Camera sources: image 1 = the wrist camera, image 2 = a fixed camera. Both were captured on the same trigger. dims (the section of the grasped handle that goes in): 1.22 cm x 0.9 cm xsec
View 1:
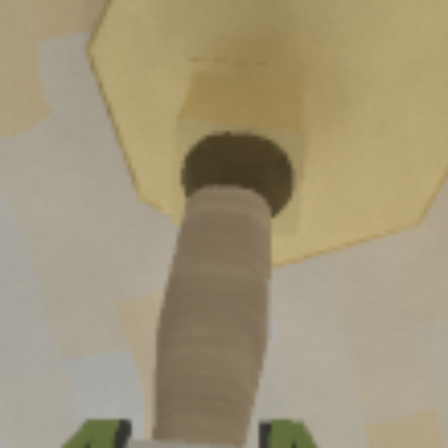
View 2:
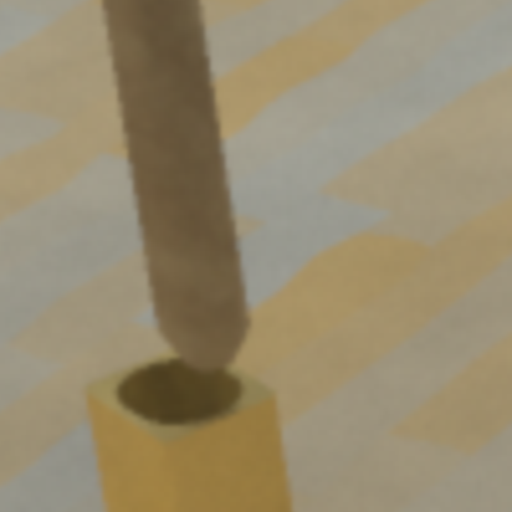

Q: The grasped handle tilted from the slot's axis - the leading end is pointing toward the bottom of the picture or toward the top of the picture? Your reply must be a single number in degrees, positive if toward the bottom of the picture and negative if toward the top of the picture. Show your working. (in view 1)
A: Leading end at [228, 211]
50 mm back along its center line: [212, 334]
If it were straight, that would be at [209, 334]
The difference has a component of 0.1 px toward the bottom of the picture
At about 8.73 px/mm, that's 0.1 / 8.73 = 0.0 mm
Its rear end leans asin(0.0 / 50) = 0° that way
Answer: 0

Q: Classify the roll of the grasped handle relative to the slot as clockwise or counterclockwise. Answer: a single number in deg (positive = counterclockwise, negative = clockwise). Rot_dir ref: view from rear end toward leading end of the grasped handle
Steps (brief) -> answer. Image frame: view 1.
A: Across its leading end, its midline runs from [202, 209] to [254, 214]
Matched to the slot, that would run from [202, 209] to [254, 214]
So it's rolled about 0°
Answer: 0

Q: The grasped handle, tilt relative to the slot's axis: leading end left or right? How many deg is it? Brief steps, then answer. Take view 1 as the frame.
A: Leading end at [228, 211]
50 mm back along its center line: [212, 334]
If it were straight, that would be at [209, 334]
The difference has a component of 2.7 px right
At about 9.23 px/mm, that's 2.7 / 9.23 = 0.3 mm
Its rear end leans asin(0.3 / 50) = 0° that way
Answer: 0 degrees

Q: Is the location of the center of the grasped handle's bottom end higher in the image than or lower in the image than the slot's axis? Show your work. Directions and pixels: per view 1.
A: Leading end at [228, 211], slot at [237, 179]
Gap along the axis ≈ 3.2 mm
Pushed straight in, it lands at [229, 205]
Its miss has a component of 26.6 px toward the bottom of the picture
Scale that way ≈ 7.02 px/mm
Offset = 26.6 / 7.02 = 3.8 mm
Answer: Lower

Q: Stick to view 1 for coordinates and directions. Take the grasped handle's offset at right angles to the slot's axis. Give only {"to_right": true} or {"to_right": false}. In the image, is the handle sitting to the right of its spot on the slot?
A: {"to_right": false}

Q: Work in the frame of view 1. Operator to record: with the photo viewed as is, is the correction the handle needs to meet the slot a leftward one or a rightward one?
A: Rightward
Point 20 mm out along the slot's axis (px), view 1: [232, 217]
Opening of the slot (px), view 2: [179, 390]
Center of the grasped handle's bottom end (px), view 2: [208, 356]
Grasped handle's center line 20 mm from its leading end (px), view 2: [182, 199]
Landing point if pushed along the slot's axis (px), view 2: [212, 380]

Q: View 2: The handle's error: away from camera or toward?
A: Away from the camera.
